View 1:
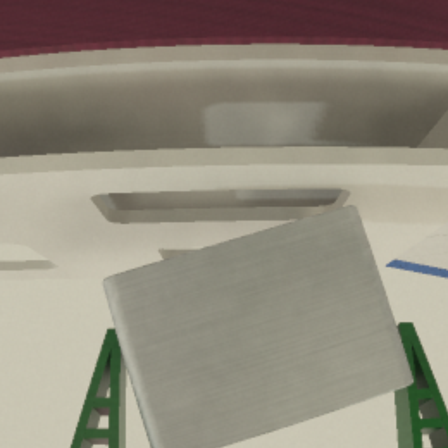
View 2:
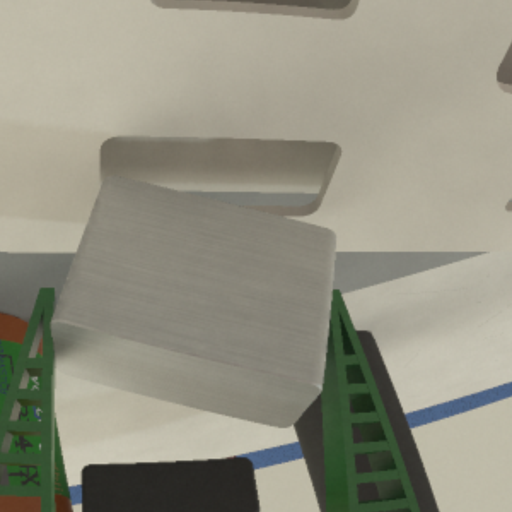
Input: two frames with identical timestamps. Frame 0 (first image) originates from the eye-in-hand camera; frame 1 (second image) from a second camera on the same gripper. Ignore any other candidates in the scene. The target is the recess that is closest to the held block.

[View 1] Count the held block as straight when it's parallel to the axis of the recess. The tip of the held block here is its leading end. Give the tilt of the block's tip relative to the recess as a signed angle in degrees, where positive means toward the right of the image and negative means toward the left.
-15.9°
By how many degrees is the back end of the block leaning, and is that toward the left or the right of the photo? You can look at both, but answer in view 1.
15.9°, toward the right.
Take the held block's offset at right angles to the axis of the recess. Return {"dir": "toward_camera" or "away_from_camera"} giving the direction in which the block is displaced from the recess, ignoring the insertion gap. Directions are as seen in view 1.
{"dir": "toward_camera"}
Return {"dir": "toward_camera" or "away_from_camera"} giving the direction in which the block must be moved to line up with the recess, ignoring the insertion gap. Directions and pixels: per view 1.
{"dir": "away_from_camera"}
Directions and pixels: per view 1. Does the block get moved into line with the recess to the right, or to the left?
left
